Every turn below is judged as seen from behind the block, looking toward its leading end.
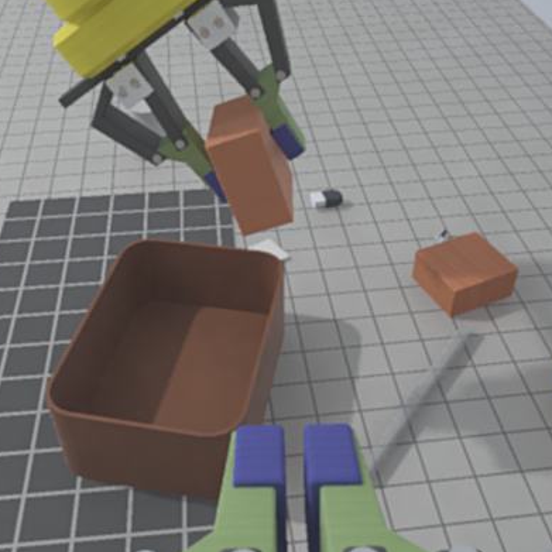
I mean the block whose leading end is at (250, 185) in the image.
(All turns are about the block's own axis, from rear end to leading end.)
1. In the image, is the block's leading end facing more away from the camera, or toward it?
Toward
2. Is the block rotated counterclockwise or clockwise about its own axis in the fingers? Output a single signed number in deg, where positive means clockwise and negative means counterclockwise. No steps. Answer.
-15.6
